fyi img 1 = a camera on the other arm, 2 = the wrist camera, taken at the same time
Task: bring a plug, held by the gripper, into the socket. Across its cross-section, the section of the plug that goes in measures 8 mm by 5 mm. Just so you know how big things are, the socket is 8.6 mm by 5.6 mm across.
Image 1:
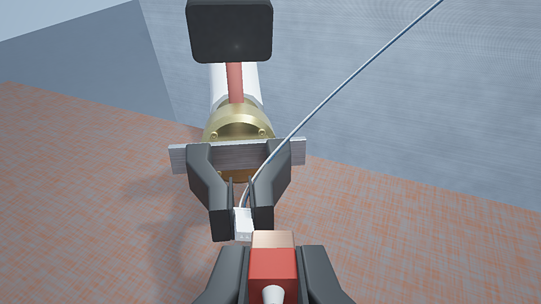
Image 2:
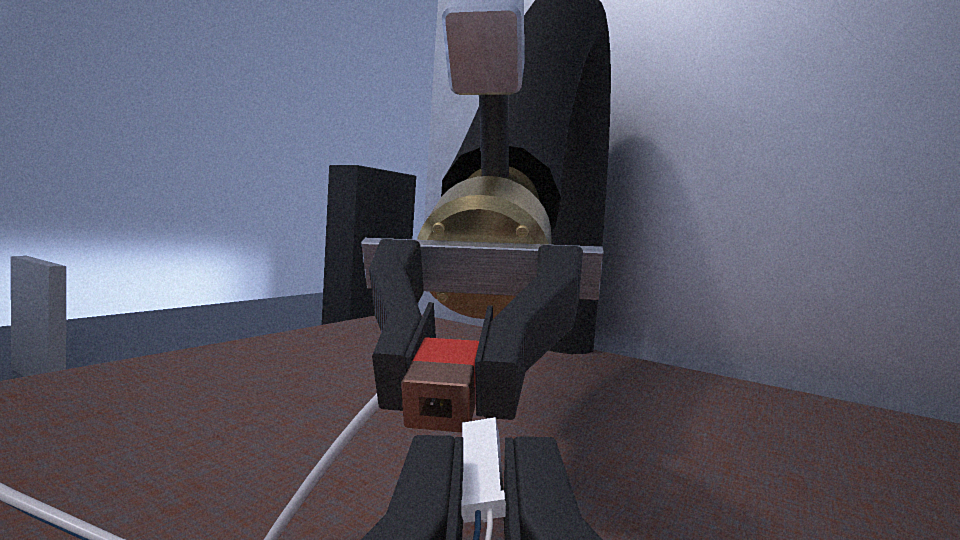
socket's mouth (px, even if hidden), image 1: (272, 242)
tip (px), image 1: (244, 236)
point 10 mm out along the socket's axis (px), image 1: (272, 227)
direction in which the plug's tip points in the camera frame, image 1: [0.15, 0.25, -0.96]
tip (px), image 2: (480, 426)
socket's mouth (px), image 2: (435, 407)
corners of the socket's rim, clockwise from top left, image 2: (418, 396), (451, 399), (452, 418), (419, 415)
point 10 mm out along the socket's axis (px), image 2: (426, 432)
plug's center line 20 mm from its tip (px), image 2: (483, 500)
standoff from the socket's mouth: 4.9 mm
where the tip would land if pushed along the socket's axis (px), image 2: (483, 414)
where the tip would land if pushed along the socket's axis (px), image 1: (243, 244)
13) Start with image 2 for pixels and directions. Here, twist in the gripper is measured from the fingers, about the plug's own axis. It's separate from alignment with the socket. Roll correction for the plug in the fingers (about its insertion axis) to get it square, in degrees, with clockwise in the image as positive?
11.2°
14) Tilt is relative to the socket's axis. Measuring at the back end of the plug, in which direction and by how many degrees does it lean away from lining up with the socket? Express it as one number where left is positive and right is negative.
-11.3°
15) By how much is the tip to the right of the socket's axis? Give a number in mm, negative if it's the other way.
12.2
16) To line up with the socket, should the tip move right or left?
left
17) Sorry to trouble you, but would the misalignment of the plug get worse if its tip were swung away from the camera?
No
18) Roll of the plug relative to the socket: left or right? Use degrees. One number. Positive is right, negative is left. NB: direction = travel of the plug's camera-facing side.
-10.6
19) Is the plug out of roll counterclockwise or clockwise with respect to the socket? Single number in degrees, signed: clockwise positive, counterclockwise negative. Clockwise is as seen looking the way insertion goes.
-10.6
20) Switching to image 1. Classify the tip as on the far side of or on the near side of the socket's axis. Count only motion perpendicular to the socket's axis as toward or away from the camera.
far side
